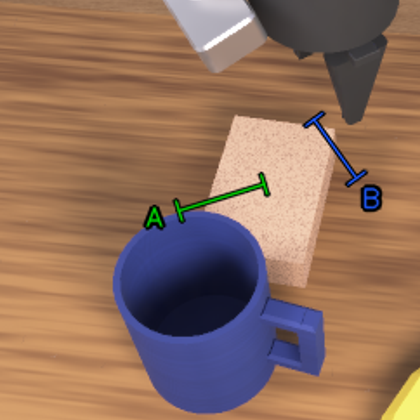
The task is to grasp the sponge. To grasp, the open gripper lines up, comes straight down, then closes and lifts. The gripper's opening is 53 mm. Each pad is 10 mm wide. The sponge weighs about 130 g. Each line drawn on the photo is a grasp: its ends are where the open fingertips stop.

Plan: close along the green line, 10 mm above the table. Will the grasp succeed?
No.
